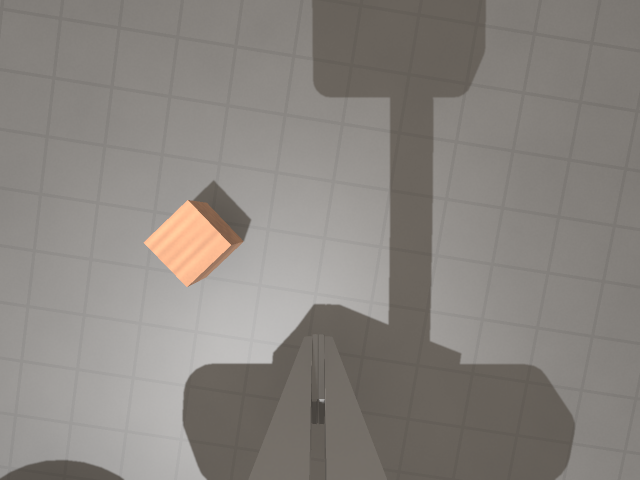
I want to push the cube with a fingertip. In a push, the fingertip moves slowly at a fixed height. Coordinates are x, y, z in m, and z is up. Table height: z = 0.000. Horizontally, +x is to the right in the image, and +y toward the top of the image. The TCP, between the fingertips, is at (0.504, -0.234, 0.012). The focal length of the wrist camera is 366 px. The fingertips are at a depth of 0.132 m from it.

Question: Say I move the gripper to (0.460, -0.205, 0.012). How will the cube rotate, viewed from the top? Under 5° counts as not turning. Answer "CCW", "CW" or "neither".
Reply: CW

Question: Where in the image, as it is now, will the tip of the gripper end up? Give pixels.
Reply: (193, 265)

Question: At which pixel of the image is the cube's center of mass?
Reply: (197, 242)
